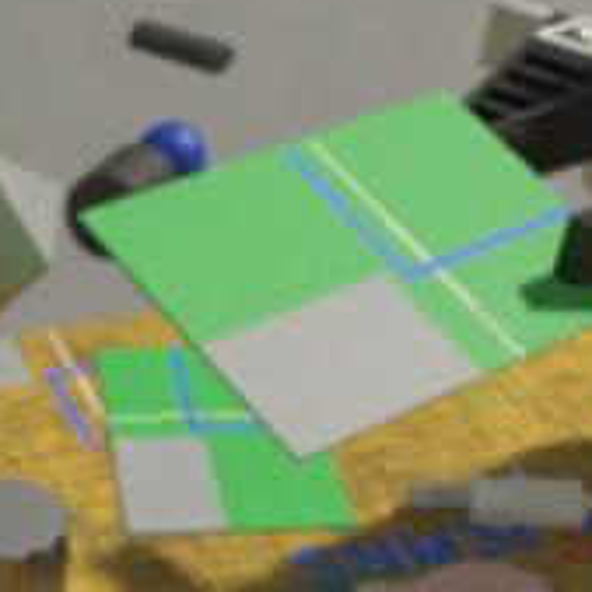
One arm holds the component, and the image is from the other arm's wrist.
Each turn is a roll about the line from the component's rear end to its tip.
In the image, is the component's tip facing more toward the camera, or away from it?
toward
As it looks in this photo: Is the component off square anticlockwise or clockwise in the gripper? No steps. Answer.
clockwise
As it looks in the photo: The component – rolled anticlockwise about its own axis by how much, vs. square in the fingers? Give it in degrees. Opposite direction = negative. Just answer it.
-20
